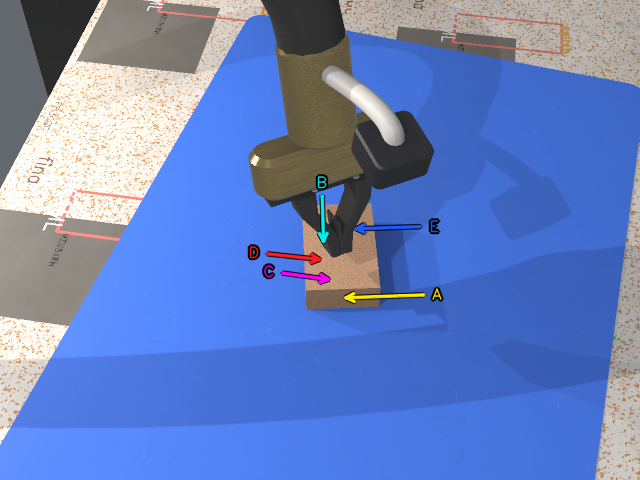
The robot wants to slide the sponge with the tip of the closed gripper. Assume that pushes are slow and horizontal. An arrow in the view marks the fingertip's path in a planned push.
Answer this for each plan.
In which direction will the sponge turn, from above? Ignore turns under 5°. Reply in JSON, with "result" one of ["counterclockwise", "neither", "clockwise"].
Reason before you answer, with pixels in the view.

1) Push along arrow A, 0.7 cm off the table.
Center of mass: (339, 254)
Path: (423, 294) to (346, 297)
Looking along the push, its line passes 4.2 cm left of the center of mass.
Pushing on the left turns it clockwise.
Answer: {"result": "clockwise"}
